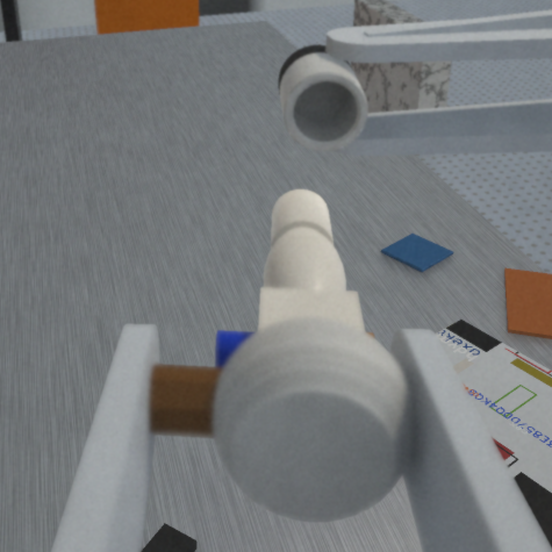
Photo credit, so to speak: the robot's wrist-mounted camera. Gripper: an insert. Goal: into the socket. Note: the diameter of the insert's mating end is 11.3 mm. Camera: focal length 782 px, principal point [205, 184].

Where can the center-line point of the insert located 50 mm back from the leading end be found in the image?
[308, 345]

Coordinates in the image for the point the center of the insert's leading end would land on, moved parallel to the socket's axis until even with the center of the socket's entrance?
[297, 196]

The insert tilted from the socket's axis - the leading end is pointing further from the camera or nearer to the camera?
Further

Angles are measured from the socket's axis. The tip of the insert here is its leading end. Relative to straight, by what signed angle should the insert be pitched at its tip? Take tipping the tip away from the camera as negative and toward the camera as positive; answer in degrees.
+5°

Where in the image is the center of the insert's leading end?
[300, 214]

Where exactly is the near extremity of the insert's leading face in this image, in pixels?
[294, 190]

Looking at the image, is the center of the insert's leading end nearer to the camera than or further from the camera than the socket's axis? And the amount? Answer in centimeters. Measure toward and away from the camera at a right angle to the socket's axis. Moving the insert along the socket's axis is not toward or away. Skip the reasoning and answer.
Further, 1.7 cm

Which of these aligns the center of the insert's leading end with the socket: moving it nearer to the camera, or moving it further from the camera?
Nearer

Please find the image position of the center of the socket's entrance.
[325, 113]

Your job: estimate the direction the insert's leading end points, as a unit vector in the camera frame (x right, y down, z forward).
[0.09, -0.33, 0.94]

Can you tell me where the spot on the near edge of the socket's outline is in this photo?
[319, 83]

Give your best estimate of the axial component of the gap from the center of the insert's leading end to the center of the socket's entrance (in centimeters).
0.9 cm

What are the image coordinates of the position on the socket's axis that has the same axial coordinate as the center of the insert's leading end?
[330, 127]

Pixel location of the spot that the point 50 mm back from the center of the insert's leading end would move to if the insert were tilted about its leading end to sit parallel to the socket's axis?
[326, 369]

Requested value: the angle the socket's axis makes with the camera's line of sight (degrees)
20°

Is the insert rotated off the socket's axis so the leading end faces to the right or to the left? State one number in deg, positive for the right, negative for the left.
2

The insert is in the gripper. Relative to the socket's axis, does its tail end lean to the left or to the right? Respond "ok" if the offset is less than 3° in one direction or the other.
ok
